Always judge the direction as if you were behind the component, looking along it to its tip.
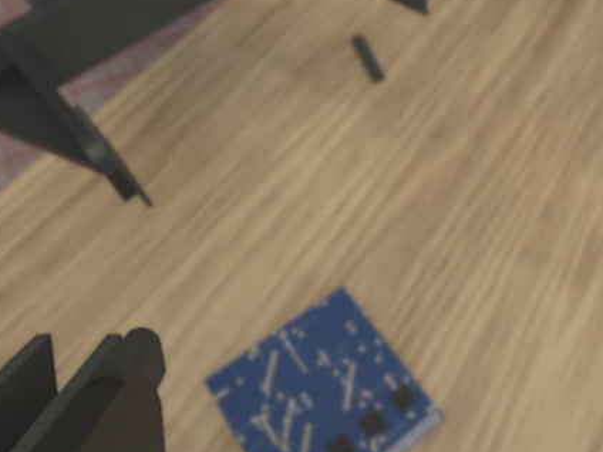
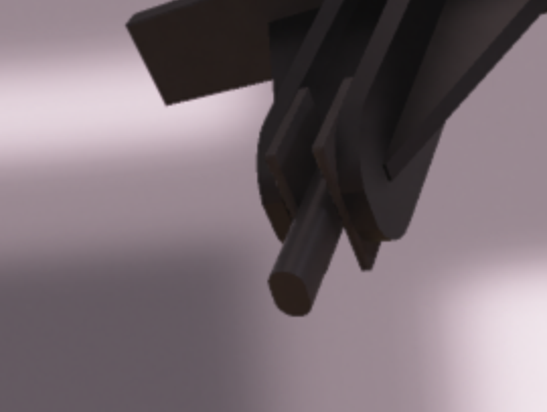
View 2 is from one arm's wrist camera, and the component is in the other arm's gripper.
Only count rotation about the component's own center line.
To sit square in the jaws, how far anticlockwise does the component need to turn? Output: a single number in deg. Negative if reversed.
-6

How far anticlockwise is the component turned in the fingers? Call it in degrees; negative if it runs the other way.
6
